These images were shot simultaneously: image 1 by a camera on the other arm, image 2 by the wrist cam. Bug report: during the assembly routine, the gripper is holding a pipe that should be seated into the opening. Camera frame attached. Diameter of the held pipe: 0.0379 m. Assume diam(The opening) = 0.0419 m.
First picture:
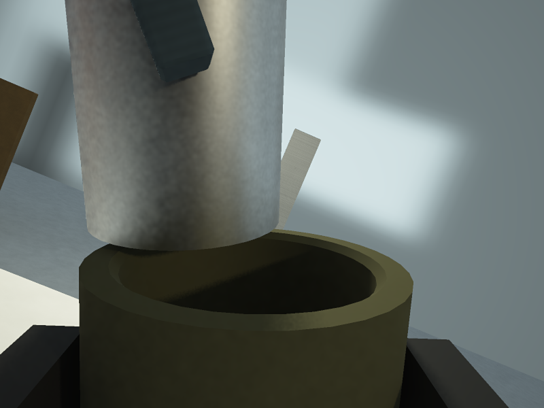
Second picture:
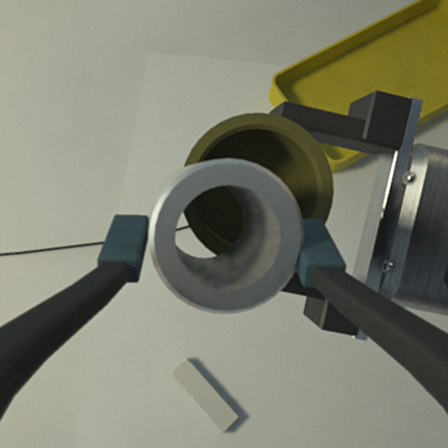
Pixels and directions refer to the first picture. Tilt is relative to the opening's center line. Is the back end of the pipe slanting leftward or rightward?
It slants leftward.
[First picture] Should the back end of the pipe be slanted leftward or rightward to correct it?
It should be slanted rightward.
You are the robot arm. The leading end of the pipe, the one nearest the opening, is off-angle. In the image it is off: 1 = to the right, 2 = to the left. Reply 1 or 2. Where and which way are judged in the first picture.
1
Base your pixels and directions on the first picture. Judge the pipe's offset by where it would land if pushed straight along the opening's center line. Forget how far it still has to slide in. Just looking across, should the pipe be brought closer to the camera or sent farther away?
closer
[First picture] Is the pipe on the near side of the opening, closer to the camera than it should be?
No
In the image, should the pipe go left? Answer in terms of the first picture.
No
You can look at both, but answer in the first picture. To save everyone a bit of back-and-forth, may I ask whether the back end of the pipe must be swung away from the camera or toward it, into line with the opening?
Away
